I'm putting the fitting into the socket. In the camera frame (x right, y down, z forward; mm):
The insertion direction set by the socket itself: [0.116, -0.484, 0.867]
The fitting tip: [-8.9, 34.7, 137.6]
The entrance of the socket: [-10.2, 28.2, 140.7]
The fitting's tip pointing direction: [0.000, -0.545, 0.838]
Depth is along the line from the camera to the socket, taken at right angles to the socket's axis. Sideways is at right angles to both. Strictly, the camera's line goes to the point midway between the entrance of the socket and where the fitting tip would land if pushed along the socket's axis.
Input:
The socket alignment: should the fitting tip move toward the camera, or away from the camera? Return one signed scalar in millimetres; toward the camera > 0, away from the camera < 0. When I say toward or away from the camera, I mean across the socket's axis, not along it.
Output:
3.6
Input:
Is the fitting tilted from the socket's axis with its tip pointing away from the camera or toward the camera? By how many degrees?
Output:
toward, 2°
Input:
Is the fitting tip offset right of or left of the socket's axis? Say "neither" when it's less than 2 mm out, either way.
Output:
right
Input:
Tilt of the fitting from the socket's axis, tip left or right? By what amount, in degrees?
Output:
left, 7°
